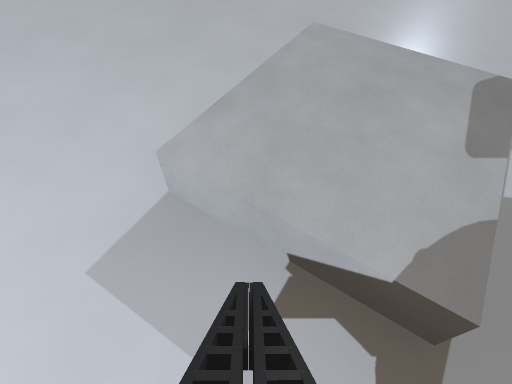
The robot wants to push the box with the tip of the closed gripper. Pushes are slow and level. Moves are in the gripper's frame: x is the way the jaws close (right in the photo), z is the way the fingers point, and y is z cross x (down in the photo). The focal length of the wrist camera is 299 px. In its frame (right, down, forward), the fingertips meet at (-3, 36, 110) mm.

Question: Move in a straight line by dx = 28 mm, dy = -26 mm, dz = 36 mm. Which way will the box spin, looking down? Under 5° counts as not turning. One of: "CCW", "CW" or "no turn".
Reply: no turn

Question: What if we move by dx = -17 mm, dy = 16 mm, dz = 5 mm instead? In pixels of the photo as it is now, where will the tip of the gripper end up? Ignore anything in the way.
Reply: (206, 316)

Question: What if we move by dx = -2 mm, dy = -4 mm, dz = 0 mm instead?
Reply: (244, 281)

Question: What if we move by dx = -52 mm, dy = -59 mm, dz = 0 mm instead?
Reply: (83, 124)

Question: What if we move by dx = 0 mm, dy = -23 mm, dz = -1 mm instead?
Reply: (249, 234)
